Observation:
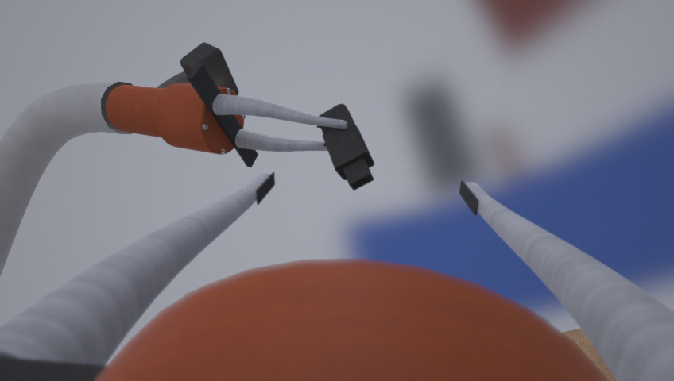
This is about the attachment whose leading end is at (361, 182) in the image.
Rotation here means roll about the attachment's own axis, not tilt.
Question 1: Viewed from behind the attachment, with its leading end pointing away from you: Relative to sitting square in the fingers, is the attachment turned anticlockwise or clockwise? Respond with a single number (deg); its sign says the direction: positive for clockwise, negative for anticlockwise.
13
